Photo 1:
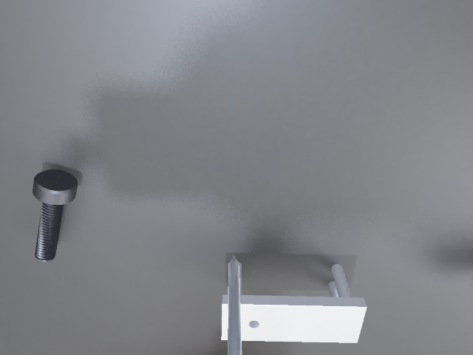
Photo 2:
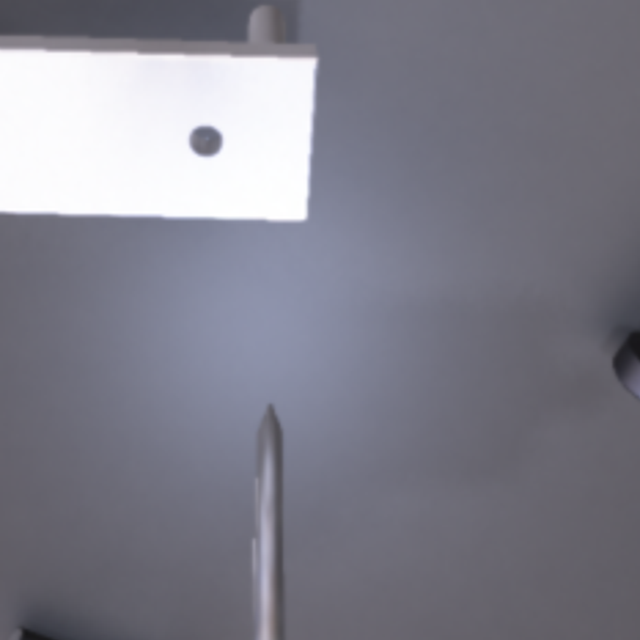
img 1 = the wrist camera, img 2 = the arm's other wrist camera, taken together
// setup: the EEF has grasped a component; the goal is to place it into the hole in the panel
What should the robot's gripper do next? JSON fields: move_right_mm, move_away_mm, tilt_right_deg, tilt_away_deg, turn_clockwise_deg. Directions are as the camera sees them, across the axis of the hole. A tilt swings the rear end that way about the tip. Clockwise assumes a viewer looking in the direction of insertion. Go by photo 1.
{"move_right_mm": 6.9, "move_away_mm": 39.0, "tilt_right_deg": -1, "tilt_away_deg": 7, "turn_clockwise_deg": 0}
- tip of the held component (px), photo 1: [233, 255]
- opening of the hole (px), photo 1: [253, 324]
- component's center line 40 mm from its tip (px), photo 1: [234, 345]
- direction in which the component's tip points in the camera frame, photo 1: [-0.01, -0.41, 0.91]
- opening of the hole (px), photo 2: [206, 141]
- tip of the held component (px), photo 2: [270, 404]
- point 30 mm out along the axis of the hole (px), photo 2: [190, 281]
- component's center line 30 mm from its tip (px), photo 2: [268, 592]
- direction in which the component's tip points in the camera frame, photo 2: [0.01, -0.70, 0.71]
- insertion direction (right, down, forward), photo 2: [0.00, -0.61, 0.79]
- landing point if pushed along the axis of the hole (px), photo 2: [270, 388]
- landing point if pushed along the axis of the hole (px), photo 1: [233, 248]
